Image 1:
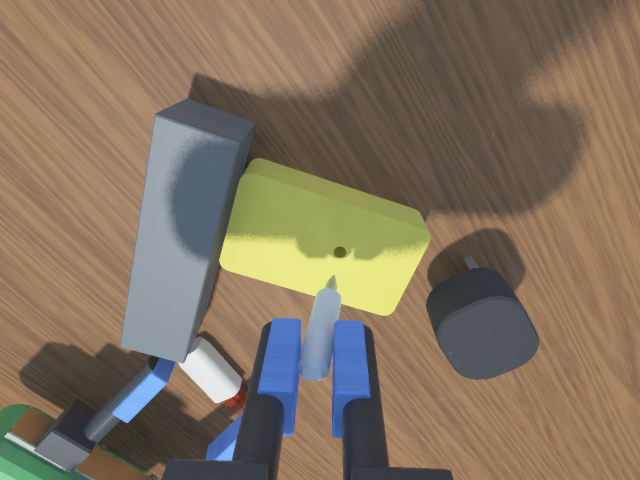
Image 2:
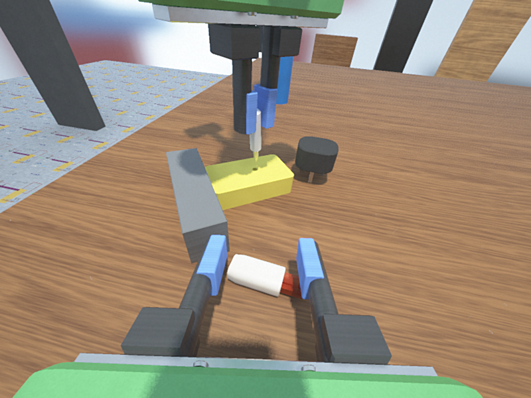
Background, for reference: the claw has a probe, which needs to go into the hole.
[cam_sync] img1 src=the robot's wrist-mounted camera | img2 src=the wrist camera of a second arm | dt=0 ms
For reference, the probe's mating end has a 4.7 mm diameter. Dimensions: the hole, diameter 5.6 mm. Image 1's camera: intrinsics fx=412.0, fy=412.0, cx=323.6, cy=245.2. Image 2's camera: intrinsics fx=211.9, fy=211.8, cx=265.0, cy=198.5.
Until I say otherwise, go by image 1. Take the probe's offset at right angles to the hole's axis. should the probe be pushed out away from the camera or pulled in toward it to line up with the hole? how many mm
pulled in toward the camera, 4 mm
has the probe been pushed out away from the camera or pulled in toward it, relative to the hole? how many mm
pushed out away from the camera, 4 mm
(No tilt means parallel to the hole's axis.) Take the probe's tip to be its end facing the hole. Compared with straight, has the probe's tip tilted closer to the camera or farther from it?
Closer to the camera.
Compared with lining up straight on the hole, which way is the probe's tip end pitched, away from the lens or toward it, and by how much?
Toward the lens, 3°
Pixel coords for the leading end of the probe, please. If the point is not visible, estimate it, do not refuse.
(333, 275)
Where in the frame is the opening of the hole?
(340, 252)
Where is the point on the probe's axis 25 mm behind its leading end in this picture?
(325, 314)
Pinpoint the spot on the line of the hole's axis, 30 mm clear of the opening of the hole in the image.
(341, 291)
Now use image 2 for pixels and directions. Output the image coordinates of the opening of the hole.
(255, 169)
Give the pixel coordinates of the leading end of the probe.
(256, 161)
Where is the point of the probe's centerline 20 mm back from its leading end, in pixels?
(255, 144)
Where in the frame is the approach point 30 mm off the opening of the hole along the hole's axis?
(255, 142)
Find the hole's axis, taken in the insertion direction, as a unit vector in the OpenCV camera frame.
[-0.06, 0.75, 0.66]
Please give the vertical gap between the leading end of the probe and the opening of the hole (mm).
12
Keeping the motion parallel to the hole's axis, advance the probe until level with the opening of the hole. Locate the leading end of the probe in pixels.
(255, 171)
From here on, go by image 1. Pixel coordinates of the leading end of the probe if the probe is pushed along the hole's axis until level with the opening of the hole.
(333, 260)
